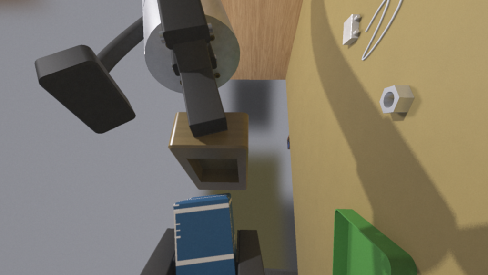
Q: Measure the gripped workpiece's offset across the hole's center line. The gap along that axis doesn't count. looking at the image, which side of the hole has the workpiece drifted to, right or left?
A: left

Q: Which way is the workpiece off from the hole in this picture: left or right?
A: left

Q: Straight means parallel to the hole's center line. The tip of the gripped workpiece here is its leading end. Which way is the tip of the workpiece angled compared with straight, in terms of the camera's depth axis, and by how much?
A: Toward the camera, 16°

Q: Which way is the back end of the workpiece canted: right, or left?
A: It's canted right.

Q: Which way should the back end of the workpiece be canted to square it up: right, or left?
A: It should be canted left.

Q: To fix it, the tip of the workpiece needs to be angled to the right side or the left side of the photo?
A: It needs to be angled to the right side.
